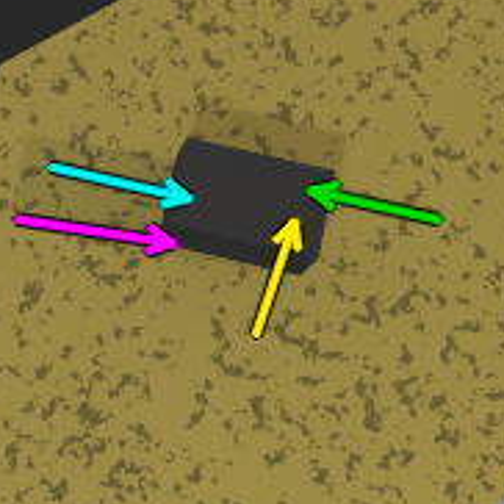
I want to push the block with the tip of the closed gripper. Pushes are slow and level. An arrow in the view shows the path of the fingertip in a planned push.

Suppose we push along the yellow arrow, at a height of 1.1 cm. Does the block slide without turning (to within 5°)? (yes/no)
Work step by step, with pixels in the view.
The push goes from (256, 333) to (294, 222).
In the view, it goes mostly up.
The center of mass is at (244, 207).
The push's line passes right of the center of mass.
Pushing up, right of the center of mass, turns it counterclockwise.
Answer: no
